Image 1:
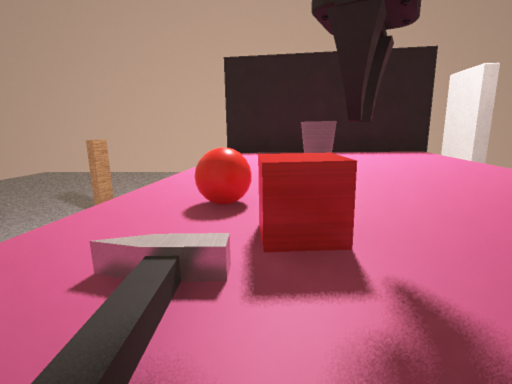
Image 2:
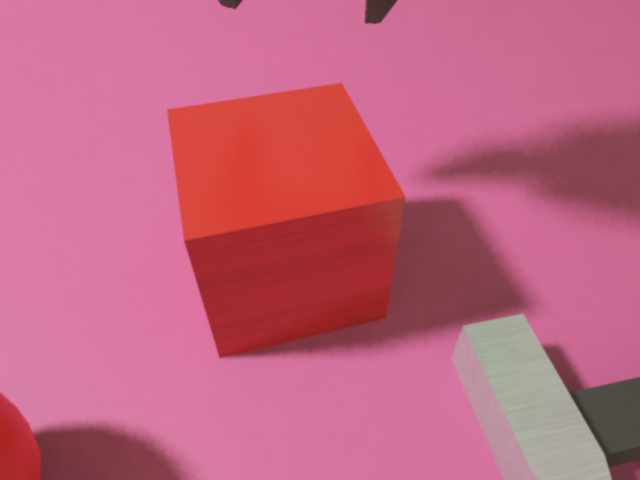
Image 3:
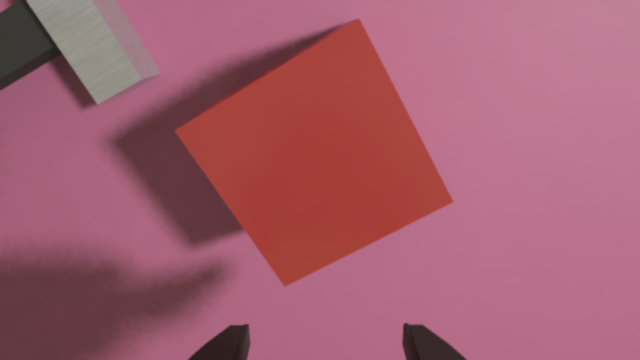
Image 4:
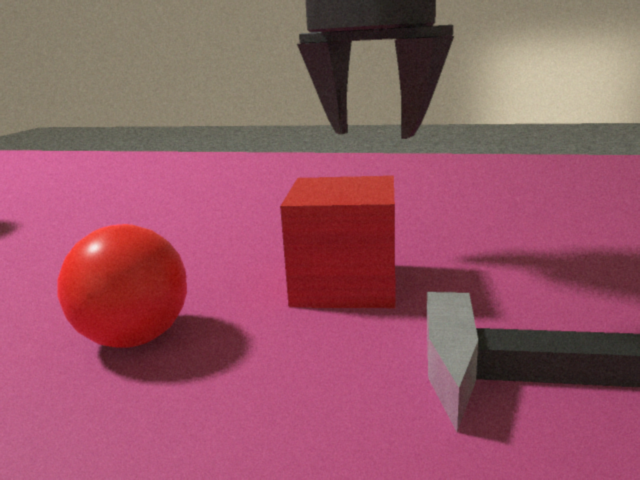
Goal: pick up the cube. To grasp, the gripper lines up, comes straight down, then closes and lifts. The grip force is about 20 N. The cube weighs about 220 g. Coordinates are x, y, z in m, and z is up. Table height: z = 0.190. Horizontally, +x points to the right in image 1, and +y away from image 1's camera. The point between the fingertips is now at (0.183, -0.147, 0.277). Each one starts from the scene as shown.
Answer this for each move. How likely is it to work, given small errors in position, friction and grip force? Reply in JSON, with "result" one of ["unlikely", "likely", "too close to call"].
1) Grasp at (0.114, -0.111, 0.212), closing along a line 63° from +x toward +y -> {"result": "unlikely"}
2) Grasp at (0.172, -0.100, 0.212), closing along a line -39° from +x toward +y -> {"result": "unlikely"}
